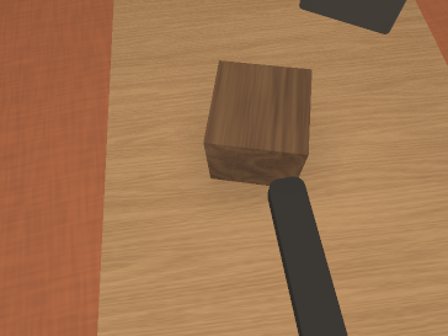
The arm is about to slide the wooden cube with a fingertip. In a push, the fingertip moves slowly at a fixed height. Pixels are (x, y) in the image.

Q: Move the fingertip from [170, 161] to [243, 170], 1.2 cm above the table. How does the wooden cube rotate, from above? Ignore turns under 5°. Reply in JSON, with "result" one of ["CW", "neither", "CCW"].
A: {"result": "CCW"}
